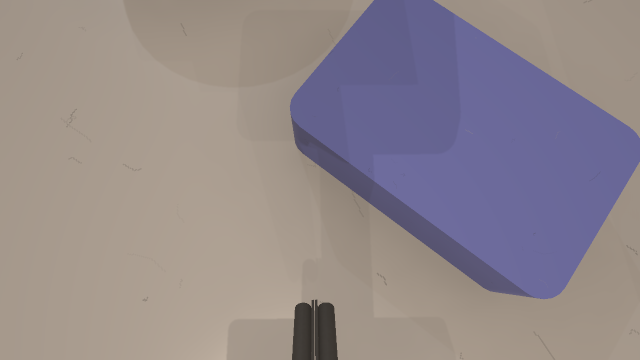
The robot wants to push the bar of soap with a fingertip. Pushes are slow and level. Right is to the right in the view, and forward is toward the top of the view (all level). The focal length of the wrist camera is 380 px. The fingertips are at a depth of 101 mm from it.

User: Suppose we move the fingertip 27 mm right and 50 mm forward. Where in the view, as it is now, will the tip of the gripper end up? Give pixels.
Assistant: (407, 151)

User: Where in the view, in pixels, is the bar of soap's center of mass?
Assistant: (449, 141)

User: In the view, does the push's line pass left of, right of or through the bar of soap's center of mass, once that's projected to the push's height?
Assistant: Left of it

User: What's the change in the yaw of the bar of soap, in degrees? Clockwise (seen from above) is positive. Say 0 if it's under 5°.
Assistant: 16
